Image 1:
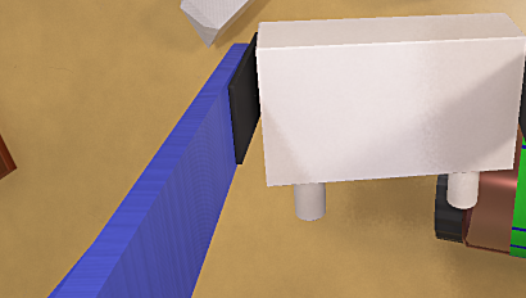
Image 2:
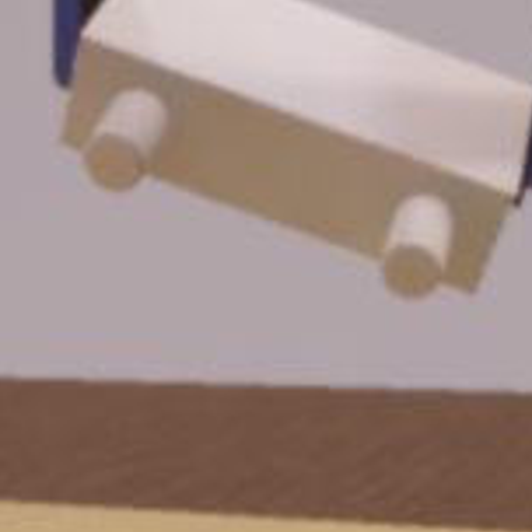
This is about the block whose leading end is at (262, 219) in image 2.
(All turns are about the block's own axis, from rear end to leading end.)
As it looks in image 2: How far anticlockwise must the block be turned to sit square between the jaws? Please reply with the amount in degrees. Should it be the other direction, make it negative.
9
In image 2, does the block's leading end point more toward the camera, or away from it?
toward
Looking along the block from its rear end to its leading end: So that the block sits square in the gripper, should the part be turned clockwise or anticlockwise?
clockwise
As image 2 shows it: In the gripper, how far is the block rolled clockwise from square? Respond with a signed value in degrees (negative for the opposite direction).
9
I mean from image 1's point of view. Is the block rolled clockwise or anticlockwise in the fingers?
anticlockwise
